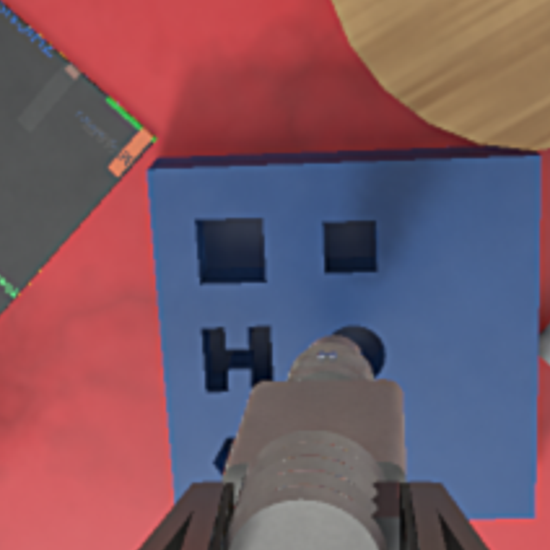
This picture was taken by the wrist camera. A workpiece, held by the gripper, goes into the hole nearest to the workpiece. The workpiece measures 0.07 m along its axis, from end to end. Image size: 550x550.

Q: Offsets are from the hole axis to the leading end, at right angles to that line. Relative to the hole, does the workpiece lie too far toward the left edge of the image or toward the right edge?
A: It lies too far toward the left edge.

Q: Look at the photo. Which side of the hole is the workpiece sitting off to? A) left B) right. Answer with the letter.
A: A
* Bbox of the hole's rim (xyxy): [322, 325, 385, 385]

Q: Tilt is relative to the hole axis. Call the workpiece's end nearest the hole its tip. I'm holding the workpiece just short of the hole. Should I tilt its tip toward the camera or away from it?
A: Toward the camera.
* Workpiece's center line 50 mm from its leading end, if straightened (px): (332, 500)
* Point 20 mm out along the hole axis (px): (355, 397)
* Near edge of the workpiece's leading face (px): (333, 335)
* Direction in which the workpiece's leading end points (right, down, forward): [0.04, -0.24, 0.97]
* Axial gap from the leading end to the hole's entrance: 1.2 cm
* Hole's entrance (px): (353, 355)

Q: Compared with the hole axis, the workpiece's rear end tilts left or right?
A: Left

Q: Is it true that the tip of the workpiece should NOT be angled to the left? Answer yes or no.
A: no
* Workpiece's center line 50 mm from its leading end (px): (315, 491)
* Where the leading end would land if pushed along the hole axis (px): (334, 340)

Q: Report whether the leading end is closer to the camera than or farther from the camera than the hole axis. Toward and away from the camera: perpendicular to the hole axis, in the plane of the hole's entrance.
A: Closer

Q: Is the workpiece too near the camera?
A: Yes
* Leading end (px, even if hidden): (334, 362)
